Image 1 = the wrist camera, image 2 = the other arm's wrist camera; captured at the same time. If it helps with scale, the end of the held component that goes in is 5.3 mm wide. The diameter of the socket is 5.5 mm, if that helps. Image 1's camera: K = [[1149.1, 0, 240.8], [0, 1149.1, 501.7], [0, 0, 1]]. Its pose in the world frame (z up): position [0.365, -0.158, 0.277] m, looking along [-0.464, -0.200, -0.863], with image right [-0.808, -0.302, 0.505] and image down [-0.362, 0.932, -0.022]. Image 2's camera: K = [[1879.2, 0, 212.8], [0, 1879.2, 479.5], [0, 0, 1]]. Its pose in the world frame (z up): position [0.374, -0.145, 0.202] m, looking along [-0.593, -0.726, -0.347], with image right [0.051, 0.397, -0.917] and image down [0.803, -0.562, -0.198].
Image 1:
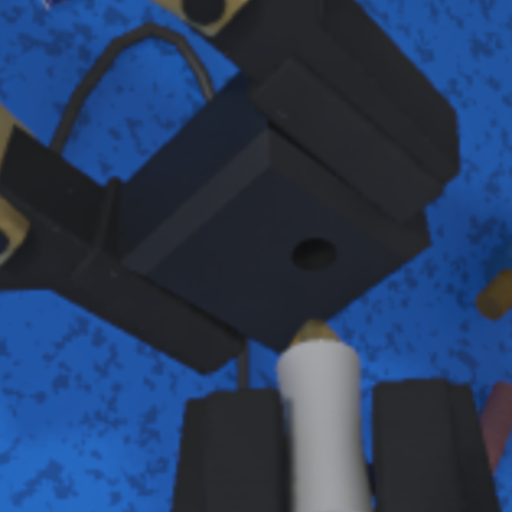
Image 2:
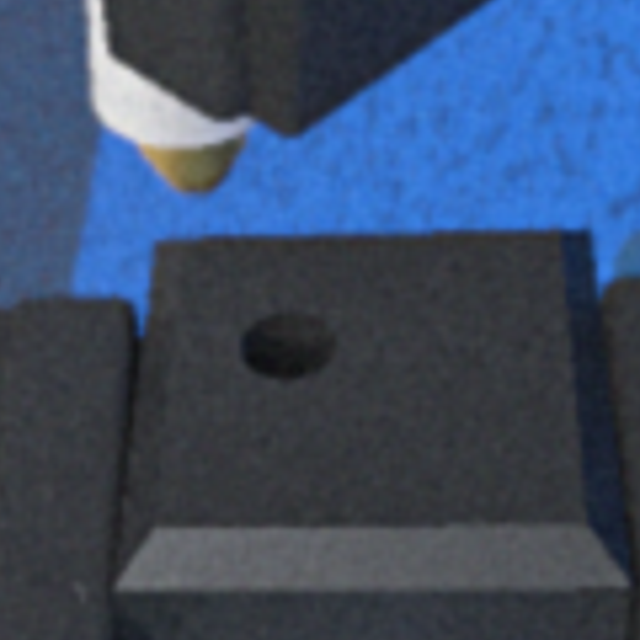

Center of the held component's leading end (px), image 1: (315, 328)
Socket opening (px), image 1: (314, 254)
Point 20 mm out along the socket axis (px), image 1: (326, 385)
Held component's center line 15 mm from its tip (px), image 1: (324, 441)
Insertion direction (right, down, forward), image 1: [-0.04, -0.84, 0.54]
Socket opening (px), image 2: (287, 345)
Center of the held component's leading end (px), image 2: (198, 176)
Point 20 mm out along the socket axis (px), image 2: (266, 57)
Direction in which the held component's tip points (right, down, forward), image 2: [0.08, 0.65, 0.76]
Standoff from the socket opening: 16.7 mm
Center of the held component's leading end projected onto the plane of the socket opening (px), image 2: (224, 408)
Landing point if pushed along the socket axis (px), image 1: (304, 219)
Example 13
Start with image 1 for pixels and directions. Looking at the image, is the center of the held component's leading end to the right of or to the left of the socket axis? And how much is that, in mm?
0.7 mm left
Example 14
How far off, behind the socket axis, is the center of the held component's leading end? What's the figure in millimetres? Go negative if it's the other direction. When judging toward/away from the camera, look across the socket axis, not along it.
-5.9
